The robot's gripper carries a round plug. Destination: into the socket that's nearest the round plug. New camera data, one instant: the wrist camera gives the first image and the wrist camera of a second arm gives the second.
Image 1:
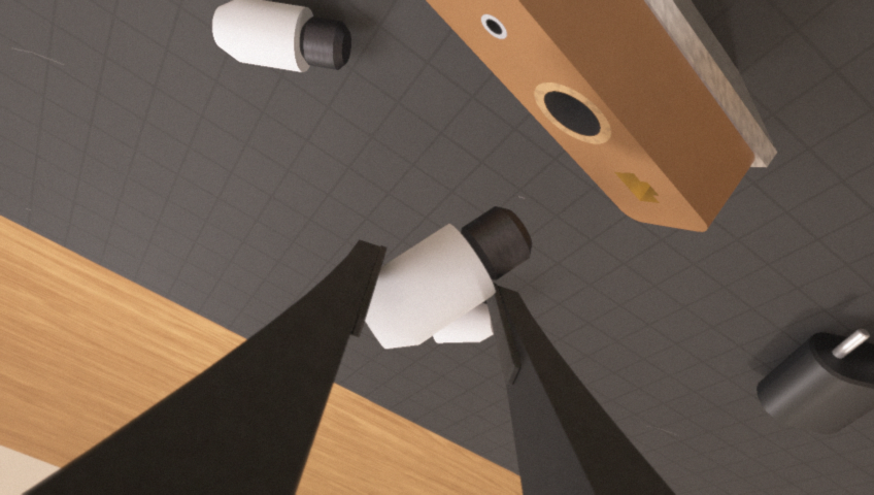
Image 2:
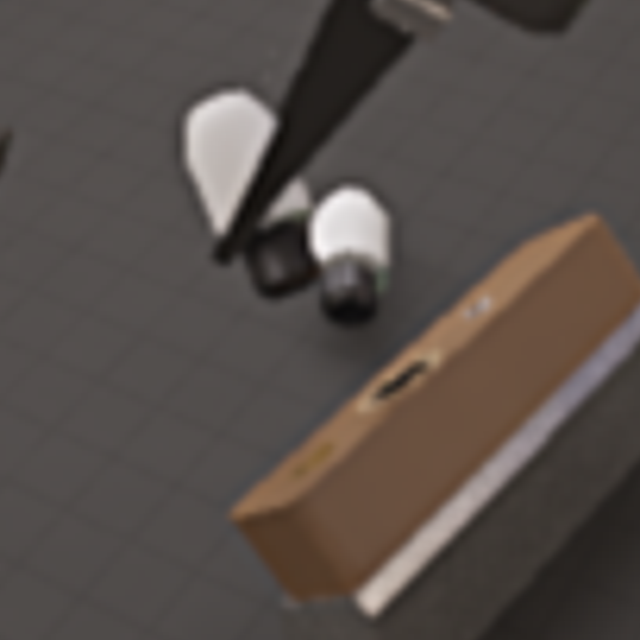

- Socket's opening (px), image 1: (571, 114)
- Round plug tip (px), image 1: (518, 227)
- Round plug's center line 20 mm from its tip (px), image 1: (450, 272)
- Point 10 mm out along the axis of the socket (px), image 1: (547, 146)
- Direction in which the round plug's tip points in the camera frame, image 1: [0.83, -0.54, 0.11]
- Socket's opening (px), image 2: (399, 381)
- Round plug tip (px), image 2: (294, 290)
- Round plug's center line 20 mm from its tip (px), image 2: (258, 203)
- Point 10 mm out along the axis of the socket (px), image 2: (372, 342)
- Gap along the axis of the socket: 28.8 mm
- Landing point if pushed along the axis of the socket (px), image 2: (373, 403)
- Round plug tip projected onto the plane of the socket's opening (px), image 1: (586, 135)
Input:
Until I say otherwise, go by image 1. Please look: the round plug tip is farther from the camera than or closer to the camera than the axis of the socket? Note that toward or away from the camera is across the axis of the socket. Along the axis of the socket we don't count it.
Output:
Farther
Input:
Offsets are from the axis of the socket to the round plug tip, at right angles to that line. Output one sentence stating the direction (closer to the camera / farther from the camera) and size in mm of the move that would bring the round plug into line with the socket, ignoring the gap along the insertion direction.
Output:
Move it 4.9 mm closer to the camera.
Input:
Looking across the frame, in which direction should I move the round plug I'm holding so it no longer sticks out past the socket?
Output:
To the left.
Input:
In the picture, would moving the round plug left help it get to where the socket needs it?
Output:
Yes
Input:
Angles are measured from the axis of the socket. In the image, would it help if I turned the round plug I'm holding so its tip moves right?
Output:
No
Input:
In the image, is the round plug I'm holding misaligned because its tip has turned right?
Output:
Yes
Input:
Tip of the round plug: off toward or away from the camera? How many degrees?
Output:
Away, 2°
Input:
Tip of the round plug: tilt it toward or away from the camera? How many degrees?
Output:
Toward, 2°
